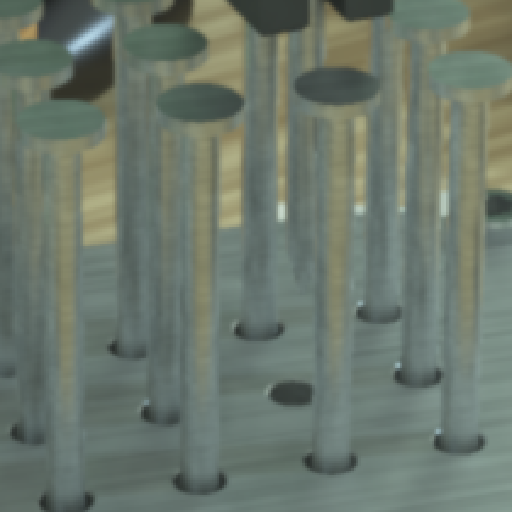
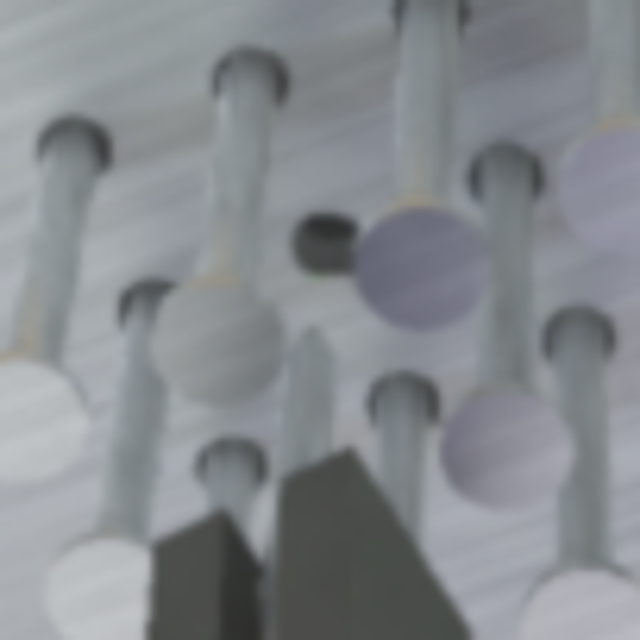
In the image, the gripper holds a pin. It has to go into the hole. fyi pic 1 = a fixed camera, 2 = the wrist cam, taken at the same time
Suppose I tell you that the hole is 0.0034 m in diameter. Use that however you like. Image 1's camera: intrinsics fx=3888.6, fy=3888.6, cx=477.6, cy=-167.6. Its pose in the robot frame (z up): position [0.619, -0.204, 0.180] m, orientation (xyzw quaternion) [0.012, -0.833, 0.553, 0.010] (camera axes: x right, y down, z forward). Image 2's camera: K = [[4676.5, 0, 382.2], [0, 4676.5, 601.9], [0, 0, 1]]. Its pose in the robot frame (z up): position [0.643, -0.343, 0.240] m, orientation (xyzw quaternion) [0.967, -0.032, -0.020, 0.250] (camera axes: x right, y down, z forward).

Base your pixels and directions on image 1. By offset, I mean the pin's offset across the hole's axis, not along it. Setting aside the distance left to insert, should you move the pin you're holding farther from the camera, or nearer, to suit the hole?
Nearer
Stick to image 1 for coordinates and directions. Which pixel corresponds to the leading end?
[302, 293]
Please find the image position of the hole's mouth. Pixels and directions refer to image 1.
[293, 392]
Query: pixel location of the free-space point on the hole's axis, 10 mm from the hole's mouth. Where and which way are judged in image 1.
[295, 262]
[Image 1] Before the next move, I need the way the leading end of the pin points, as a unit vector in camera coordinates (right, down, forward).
[-0.03, 0.92, 0.39]
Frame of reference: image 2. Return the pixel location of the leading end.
[313, 328]
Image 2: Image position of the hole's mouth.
[328, 246]
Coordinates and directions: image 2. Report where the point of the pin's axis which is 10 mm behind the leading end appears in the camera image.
[305, 428]
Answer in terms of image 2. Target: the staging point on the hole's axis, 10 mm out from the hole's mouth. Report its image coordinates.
[321, 340]
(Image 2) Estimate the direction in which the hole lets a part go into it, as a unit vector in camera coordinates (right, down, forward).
[0.02, -0.49, 0.87]
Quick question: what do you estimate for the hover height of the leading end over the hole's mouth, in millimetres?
7 mm
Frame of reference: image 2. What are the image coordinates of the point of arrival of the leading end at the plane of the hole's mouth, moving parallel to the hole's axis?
[318, 260]
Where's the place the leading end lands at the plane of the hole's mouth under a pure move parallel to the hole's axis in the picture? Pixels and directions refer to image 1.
[301, 387]
